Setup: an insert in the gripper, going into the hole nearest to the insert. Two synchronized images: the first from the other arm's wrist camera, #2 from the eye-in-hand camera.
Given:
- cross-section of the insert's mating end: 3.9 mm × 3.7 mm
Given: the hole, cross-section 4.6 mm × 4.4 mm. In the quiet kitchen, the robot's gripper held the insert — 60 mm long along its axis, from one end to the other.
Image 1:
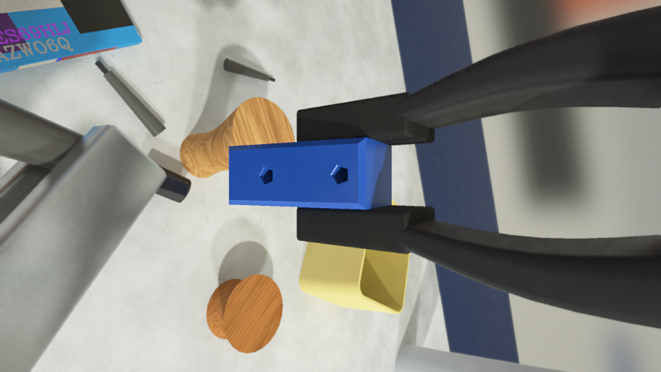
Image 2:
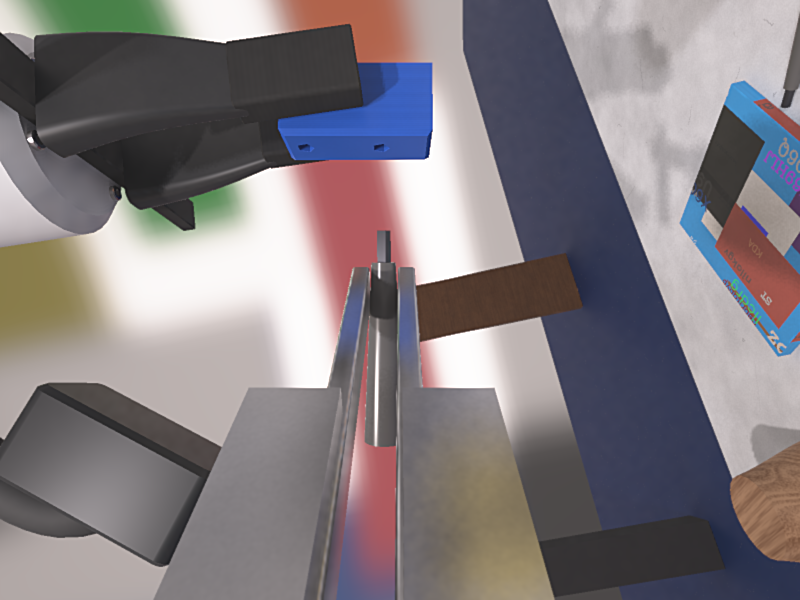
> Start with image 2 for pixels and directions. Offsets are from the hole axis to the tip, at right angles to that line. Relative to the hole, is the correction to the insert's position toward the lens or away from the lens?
Away from the lens

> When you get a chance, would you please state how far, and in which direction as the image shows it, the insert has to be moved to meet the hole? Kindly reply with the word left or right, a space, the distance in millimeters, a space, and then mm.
left 0.8 mm

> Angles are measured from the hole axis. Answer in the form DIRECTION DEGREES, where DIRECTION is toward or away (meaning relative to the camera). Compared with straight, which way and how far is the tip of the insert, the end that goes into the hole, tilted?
toward 17
